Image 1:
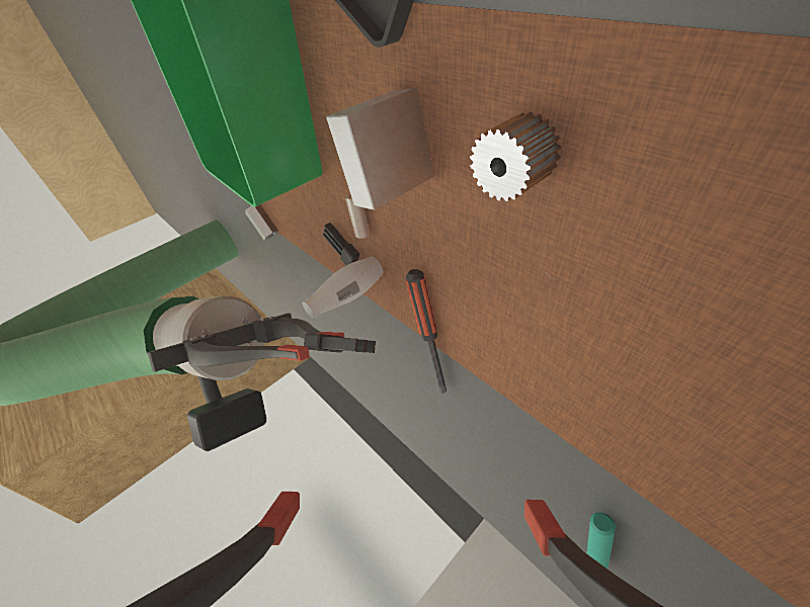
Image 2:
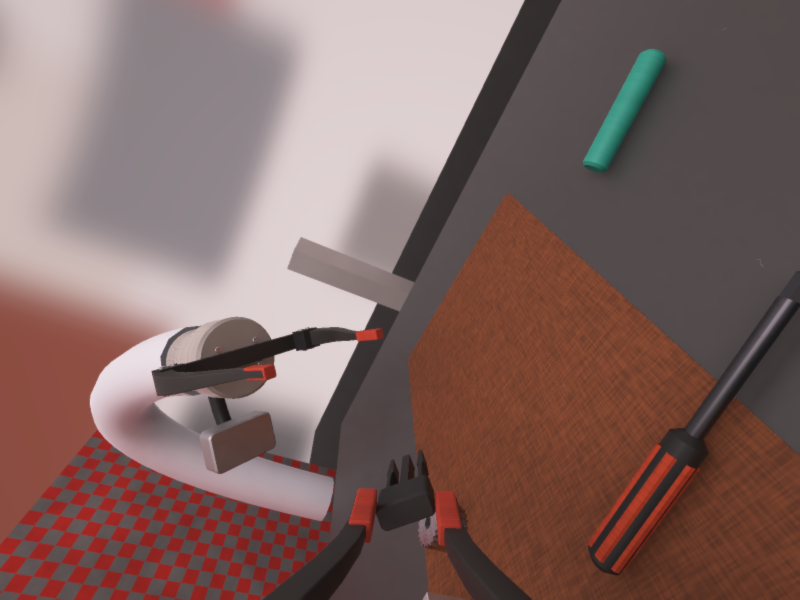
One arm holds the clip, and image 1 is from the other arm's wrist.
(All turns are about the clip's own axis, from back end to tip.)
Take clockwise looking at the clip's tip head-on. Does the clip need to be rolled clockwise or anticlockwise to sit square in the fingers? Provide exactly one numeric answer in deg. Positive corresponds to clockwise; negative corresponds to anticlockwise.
-22

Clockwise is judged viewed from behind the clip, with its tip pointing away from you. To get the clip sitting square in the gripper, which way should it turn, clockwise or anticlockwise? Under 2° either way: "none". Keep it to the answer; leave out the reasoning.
clockwise

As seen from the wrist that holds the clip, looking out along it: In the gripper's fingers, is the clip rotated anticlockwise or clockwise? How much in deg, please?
anticlockwise, 22°
